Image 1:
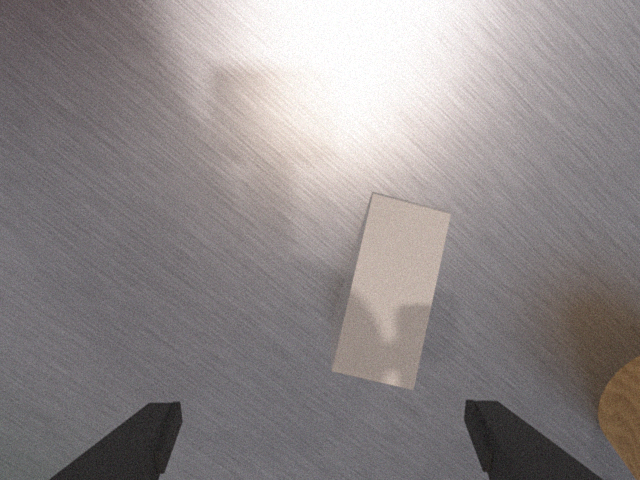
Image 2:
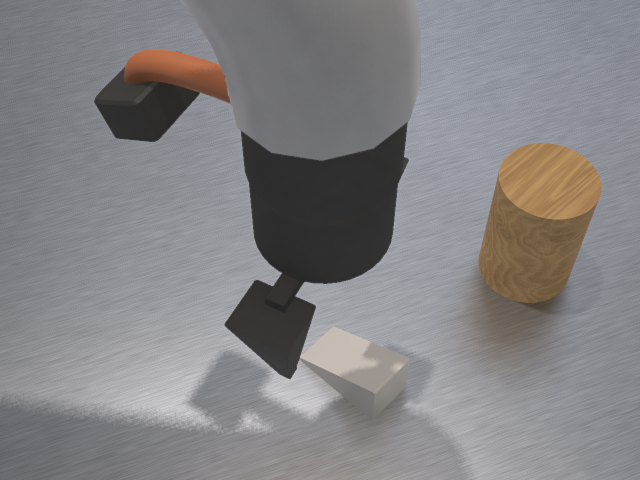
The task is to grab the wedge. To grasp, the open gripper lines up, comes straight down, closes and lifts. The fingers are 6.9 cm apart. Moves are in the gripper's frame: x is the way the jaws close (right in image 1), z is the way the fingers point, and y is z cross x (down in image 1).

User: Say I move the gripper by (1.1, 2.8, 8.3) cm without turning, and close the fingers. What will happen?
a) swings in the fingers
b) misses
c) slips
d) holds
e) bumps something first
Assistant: d

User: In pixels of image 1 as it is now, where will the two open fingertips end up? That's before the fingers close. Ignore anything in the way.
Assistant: (265, 335) and (435, 334)

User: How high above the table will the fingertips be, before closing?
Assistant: 1.6 cm

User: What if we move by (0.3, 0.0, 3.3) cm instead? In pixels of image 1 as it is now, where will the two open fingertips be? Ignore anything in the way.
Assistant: (218, 340) and (448, 338)

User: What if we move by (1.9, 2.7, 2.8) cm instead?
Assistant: (273, 424) and (496, 422)
